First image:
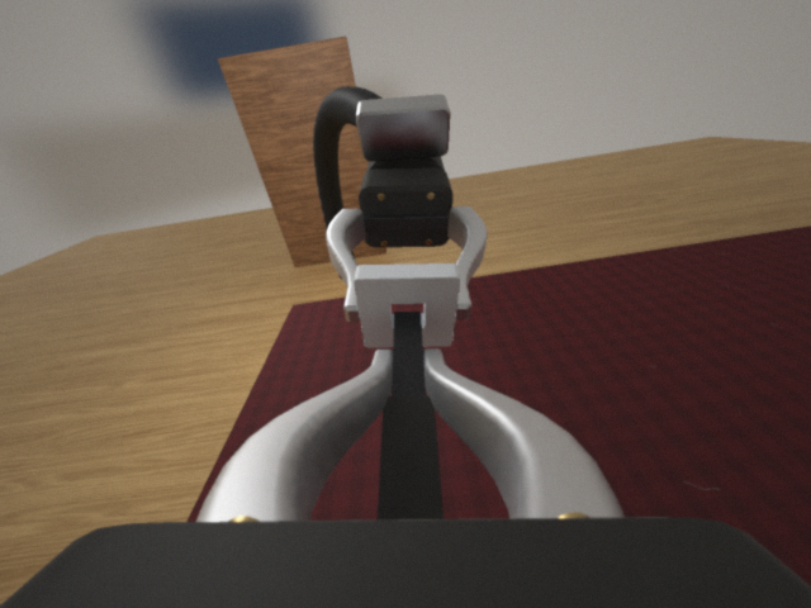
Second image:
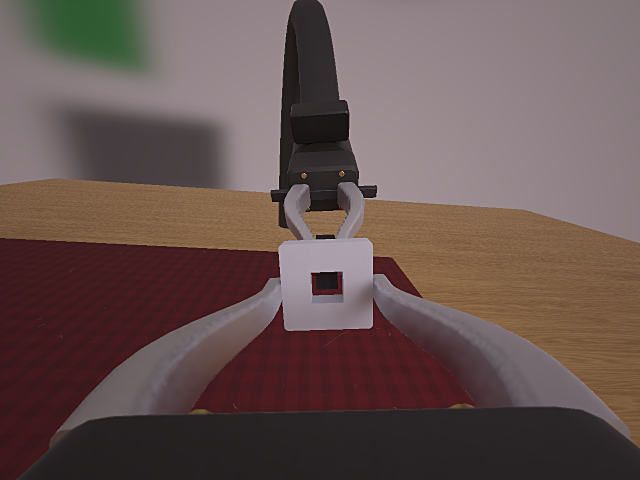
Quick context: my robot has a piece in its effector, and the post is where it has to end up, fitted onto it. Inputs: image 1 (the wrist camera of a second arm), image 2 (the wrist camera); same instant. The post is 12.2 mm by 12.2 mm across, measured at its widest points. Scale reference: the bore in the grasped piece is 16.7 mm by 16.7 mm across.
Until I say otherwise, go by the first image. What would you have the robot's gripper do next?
It's lined up and straight, so guide it straight on.
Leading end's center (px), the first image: (407, 316)
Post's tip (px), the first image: (407, 320)
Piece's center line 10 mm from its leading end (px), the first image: (407, 302)
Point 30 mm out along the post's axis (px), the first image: (407, 281)
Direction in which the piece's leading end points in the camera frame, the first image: [0.01, 0.68, -0.74]
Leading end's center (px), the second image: (326, 280)
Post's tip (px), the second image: (326, 278)
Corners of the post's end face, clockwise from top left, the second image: (315, 268), (337, 268), (337, 288), (316, 289)
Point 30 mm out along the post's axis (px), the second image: (327, 302)
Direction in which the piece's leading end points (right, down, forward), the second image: [0.02, -0.18, 0.98]
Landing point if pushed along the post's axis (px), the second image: (326, 278)
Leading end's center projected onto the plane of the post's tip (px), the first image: (407, 320)
